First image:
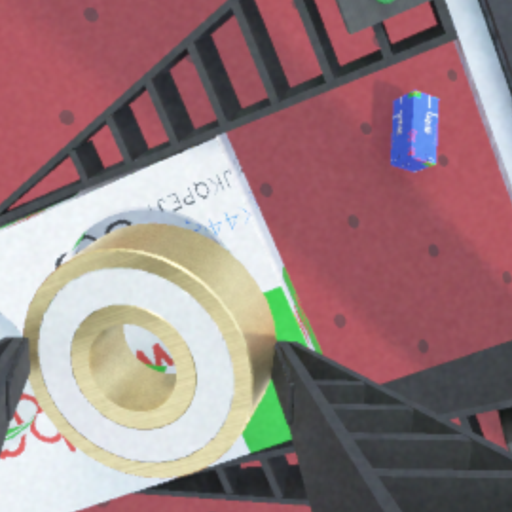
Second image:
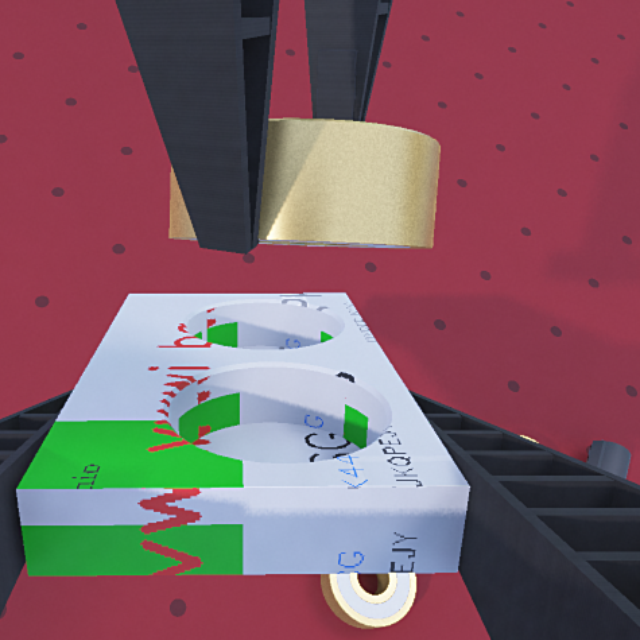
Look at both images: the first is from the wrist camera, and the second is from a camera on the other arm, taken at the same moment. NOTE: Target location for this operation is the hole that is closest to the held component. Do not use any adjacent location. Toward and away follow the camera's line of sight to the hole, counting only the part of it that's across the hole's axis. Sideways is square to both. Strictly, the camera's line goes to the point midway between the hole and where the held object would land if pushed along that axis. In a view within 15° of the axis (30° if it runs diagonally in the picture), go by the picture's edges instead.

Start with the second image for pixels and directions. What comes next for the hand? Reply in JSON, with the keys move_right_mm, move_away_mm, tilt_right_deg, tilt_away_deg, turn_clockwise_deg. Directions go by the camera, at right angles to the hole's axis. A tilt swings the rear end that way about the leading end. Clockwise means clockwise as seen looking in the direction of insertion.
{"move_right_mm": -3.0, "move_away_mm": 10.4, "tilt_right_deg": -1, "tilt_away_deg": -12, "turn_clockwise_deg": 0}
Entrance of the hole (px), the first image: (147, 303)
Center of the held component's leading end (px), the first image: (164, 333)
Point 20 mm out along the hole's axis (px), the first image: (130, 337)
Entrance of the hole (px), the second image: (276, 403)
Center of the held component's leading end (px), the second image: (298, 243)
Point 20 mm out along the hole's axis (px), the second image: (278, 304)
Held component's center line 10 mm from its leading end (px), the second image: (301, 178)
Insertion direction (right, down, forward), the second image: [0.00, 0.94, 0.33]
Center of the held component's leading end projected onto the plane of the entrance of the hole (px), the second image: (292, 430)
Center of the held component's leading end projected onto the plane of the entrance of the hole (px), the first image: (188, 278)
